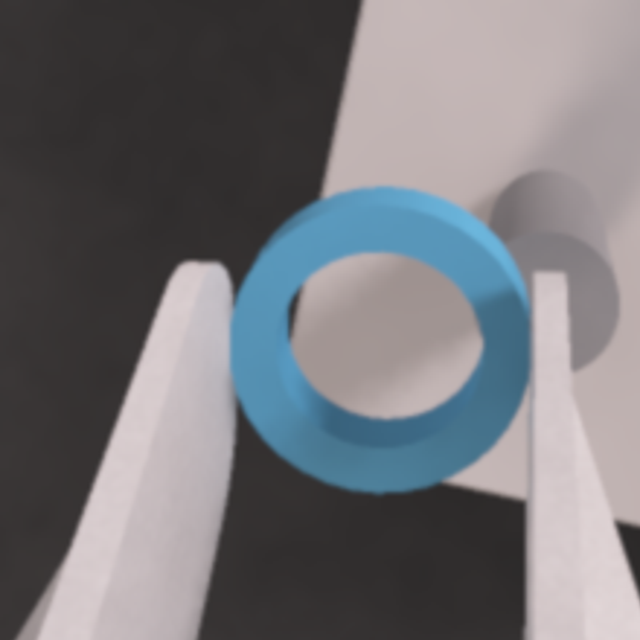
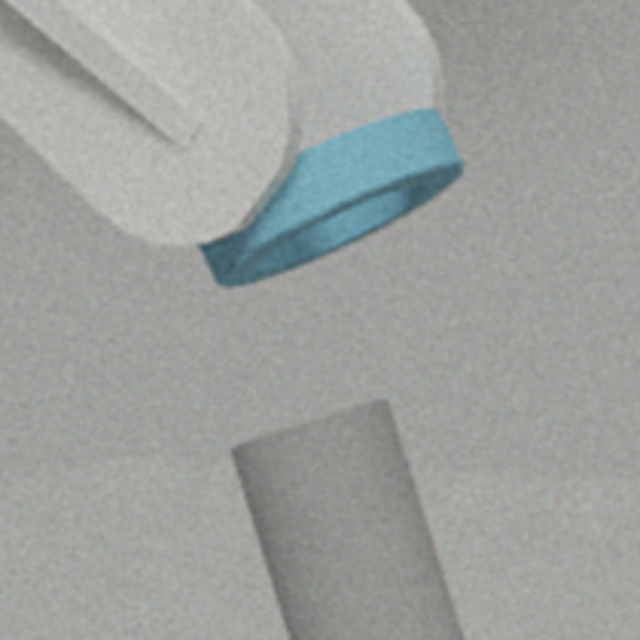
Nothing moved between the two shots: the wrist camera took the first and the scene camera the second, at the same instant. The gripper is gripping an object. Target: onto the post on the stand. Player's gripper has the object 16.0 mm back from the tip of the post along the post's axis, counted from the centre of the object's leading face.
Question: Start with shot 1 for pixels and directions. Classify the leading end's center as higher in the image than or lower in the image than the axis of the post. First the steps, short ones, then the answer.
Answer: Leading end at (386, 325), post at (546, 304)
Gap along the axis ≈ 16.0 mm
Pushed straight on, it lands at (403, 285)
Its miss has a component of 17.6 px up in the image
Scale that way ≈ 10.46 px/mm
Offset = 17.6 / 10.46 = 1.7 mm
Answer: higher

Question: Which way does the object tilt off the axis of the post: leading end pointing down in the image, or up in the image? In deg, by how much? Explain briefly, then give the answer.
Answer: Leading end at (386, 325)
10 mm back along its center line: (374, 373)
If it were straight, that would be at (372, 355)
The difference has a component of 18.1 px down in the image
At about 12.75 px/mm, that's 18.1 / 12.75 = 1.4 mm
Its tail end leans asin(1.4 / 10) = 8° that way, so its leading end points up in the image
Answer: 8° up

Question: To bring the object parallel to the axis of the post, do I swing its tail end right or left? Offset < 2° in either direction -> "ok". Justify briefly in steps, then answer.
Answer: Leading end at (386, 325)
10 mm back along its center line: (374, 373)
If it were straight, that would be at (372, 355)
The difference has a component of 1.7 px right
At about 12.83 px/mm, that's 1.7 / 12.83 = 0.1 mm
Its tail end leans asin(0.1 / 10) = 1° that way, so its leading end points left
Answer: ok
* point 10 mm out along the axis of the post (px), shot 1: (546, 329)
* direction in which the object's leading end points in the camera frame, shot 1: [0.02, -0.18, 0.98]
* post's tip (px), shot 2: (308, 423)
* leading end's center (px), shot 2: (342, 227)
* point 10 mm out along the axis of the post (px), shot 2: (273, 310)
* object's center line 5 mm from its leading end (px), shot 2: (318, 177)
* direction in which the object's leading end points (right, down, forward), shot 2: [0.43, 0.88, -0.19]
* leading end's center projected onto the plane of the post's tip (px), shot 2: (397, 399)
